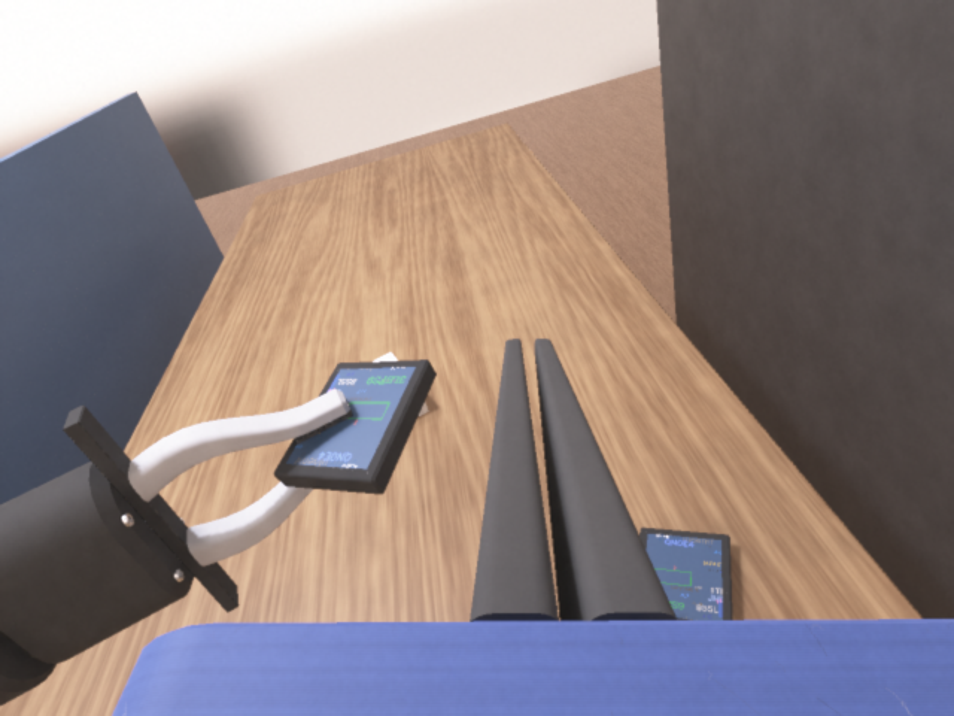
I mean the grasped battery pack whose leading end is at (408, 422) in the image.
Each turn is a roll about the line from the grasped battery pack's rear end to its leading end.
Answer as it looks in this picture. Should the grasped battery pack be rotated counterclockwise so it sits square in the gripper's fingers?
no
